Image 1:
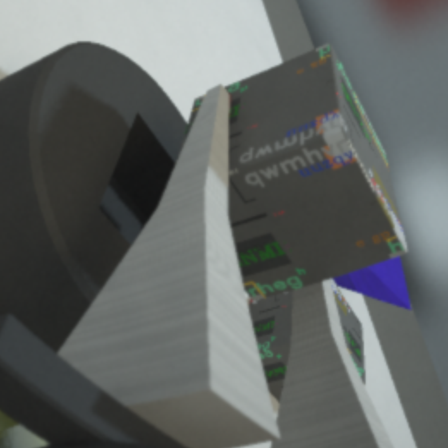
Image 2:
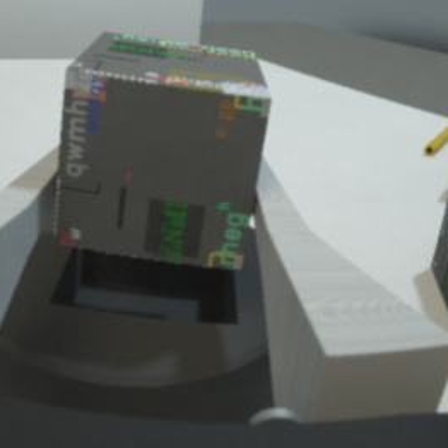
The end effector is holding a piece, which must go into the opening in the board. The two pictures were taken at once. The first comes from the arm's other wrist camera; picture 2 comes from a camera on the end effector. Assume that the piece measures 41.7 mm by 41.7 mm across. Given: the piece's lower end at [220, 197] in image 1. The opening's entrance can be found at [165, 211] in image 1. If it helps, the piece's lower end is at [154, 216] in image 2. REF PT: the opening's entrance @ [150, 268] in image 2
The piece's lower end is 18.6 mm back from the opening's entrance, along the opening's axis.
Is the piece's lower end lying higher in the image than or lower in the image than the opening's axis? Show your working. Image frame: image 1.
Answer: Leading end at [220, 197], opening at [165, 211]
Gap along the axis ≈ 18.6 mm
Pushed straight in, it lands at [163, 218]
Its miss has a component of 5.9 px down in the image
Scale that way ≈ 3.49 px/mm
Offset = 5.9 / 3.49 = 1.7 mm
So: Lower

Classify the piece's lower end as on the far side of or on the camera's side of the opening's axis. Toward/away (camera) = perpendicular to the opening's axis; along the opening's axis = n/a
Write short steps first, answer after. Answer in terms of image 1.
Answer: Image 1: leading end at [220, 197], opening at [165, 211]
Image 2: leading end at [154, 216], opening at [150, 268]
Let g be the gap along the axis, d the offset away from image 1's camera, and s the offset downward in image 1
s ≈ 1.7 mm
In image 1 it looks 15.2 mm out along the axis: 0.88 g + 0.47 d = 15.2
In image 2 it looks -0.2 mm across the axis (right is positive): 0.61 d + 0.79 s = -0.2
Solving: g = 18.6 mm, d = -2.5 mm
So: Camera's side

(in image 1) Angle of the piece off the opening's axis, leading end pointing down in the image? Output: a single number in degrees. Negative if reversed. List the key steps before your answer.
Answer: Leading end at [220, 197]
30 mm back along its center line: [324, 161]
If it were straight, that would be at [321, 156]
The difference has a component of 5.2 px down in the image
At about 3.84 px/mm, that's 5.2 / 3.84 = 1.4 mm
Its tail end leans asin(1.4 / 30) = 3° that way, so its leading end points up in the image
So: -3

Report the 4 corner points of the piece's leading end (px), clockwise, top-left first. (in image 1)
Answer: [193, 98], [259, 199], [251, 301], [166, 193]

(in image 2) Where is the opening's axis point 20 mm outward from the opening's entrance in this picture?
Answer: [155, 206]

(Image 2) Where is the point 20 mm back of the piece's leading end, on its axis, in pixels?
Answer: [163, 146]

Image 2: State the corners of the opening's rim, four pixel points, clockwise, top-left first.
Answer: [84, 220], [230, 236], [238, 324], [48, 302]

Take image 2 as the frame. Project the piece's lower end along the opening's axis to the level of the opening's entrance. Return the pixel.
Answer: [149, 274]
